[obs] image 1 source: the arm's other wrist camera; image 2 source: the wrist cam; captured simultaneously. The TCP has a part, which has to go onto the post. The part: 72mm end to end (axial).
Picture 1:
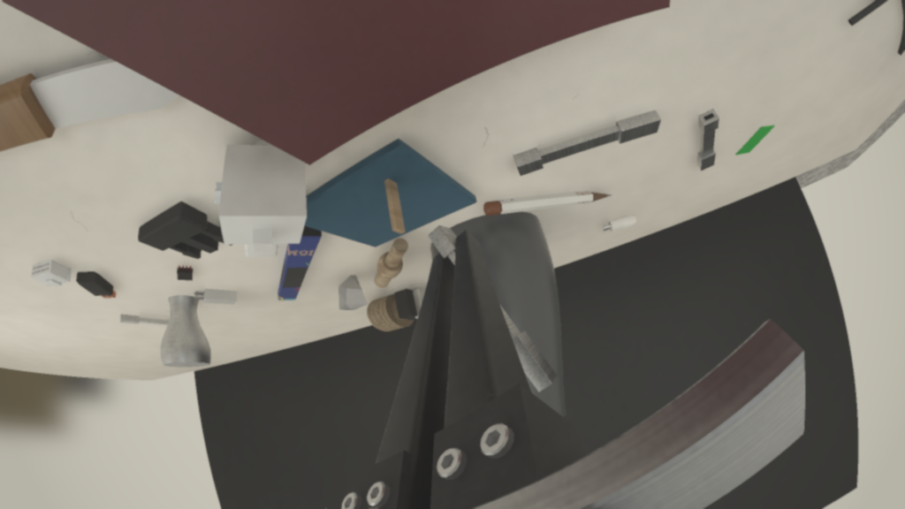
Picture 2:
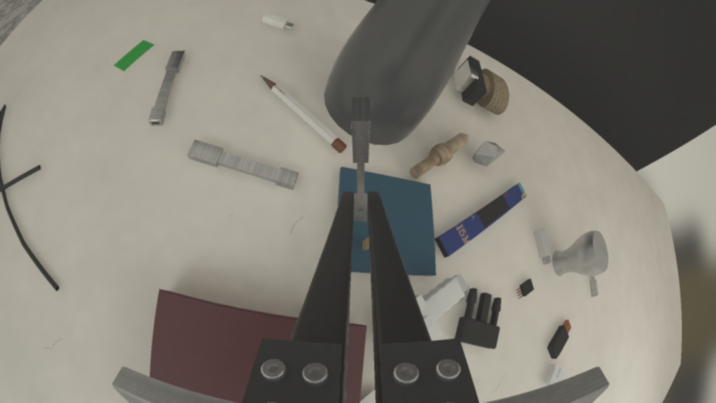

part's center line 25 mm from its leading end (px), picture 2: x=360, y=187
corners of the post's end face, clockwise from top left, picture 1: x=392, y=230, x=396, y=228, x=405, y=231, x=401, y=233
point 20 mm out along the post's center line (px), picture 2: x=396, y=227
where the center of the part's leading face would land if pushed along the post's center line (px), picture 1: x=438, y=227
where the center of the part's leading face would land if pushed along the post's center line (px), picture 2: x=359, y=214
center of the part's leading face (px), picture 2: x=360, y=213
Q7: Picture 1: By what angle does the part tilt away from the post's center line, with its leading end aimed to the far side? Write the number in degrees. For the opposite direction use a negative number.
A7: 4
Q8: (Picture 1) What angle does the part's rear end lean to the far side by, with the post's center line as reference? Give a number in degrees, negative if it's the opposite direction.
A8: -4
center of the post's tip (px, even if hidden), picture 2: x=379, y=237
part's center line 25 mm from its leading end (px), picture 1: x=474, y=281
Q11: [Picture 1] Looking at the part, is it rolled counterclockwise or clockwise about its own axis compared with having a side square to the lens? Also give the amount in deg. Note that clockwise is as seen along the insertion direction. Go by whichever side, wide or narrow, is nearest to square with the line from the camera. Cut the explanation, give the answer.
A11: counterclockwise, 17°
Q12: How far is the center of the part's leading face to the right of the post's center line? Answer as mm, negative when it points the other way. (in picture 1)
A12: 15.7
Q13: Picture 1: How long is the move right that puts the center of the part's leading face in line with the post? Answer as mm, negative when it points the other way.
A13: -15.7
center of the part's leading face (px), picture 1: x=439, y=231
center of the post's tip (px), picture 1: x=398, y=231
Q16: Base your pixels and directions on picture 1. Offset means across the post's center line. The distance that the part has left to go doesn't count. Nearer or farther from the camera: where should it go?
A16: nearer
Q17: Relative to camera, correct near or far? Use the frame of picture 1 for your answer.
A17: Near
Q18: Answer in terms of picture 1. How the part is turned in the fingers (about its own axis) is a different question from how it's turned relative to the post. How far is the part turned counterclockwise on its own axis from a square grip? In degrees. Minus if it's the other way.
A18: 0
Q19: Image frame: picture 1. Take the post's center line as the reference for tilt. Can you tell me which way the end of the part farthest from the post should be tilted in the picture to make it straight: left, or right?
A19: Left
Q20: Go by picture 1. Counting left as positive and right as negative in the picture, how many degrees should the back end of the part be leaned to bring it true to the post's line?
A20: 21°
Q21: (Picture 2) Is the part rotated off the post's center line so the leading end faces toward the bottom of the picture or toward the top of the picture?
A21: down
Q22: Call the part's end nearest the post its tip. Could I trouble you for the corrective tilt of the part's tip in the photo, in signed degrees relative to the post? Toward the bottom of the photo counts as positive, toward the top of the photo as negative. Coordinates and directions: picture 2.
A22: -8°
